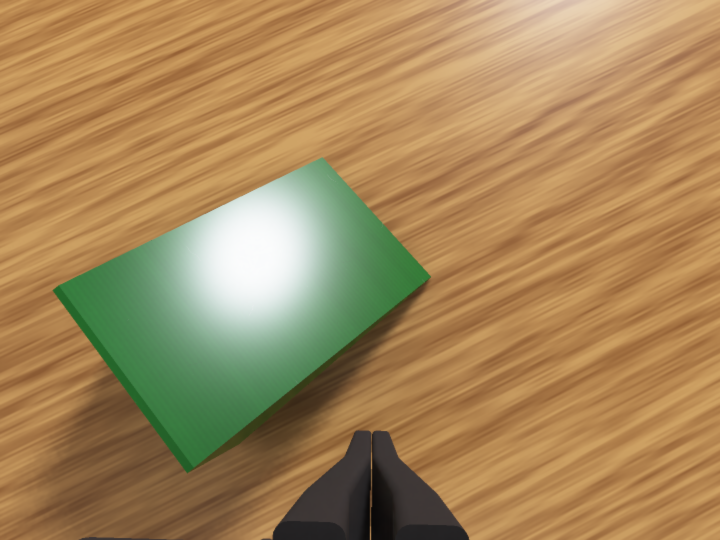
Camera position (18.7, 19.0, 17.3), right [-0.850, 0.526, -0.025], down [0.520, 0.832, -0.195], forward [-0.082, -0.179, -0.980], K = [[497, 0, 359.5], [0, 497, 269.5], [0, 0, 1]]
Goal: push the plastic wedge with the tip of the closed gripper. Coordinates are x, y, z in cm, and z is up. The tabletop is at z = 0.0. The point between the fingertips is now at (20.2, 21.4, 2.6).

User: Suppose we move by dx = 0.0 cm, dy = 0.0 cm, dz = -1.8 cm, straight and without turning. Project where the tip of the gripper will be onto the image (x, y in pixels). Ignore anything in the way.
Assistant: (371, 459)

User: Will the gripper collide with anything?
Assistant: No
